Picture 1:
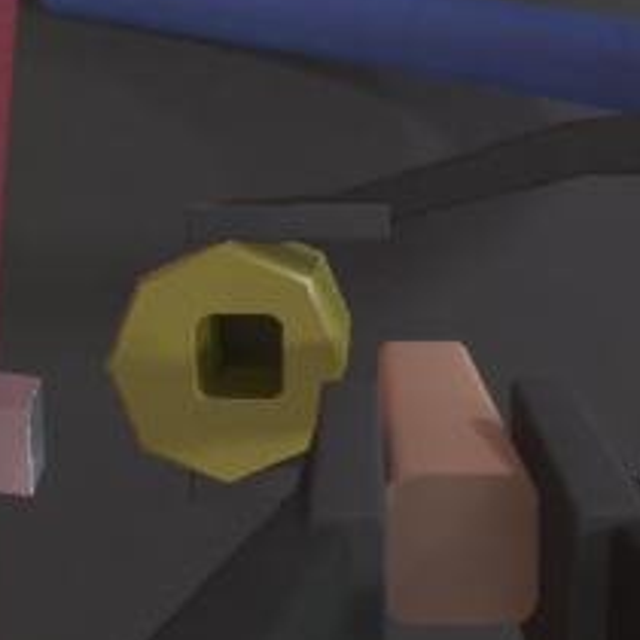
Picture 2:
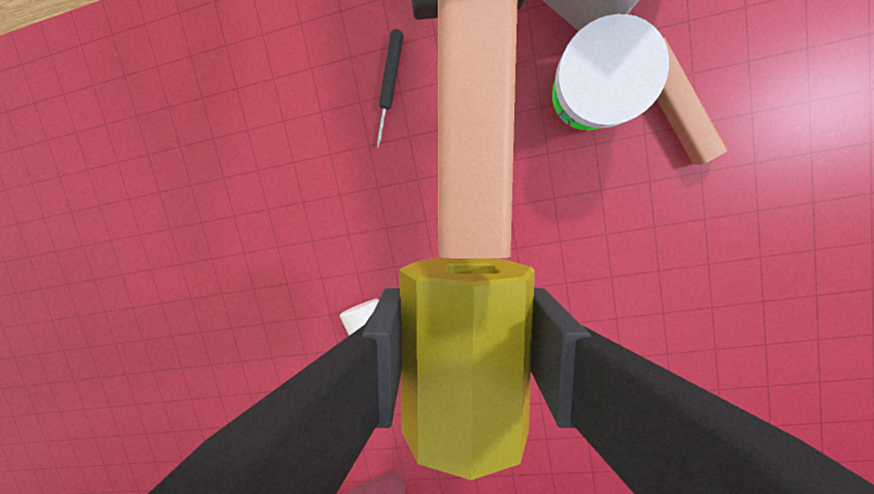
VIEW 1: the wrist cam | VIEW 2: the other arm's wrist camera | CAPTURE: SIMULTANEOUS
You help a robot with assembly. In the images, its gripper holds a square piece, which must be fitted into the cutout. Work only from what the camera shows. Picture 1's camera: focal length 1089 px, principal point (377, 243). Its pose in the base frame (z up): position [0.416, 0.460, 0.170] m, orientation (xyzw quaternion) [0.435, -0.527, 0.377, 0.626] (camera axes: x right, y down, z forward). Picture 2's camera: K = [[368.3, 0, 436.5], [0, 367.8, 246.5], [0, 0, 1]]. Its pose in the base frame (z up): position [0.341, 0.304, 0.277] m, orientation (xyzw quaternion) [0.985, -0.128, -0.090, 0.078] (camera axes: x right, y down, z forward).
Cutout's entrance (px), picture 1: (238, 357)
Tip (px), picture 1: (422, 384)
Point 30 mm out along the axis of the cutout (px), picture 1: (216, 392)
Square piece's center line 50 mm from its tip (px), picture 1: (441, 464)
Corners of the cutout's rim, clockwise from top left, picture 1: (194, 315), (281, 314), (282, 399), (196, 400)
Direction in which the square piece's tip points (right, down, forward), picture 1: [-0.01, -0.08, 1.00]
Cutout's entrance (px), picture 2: (472, 268)
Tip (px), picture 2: (472, 252)
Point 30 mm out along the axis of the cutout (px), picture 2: (473, 173)
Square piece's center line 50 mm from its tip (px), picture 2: (475, 18)
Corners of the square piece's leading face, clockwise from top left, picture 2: (438, 248), (500, 248), (512, 258), (438, 258)
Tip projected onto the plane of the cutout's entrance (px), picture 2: (471, 295)
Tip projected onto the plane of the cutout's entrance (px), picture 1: (419, 373)

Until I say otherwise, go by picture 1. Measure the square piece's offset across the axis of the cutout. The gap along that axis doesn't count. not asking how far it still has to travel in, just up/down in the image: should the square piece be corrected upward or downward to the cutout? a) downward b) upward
b

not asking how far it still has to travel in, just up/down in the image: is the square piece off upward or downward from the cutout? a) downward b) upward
a

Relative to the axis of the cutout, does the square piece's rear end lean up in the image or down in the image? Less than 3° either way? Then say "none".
none

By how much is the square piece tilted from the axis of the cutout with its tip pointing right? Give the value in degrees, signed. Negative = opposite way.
0
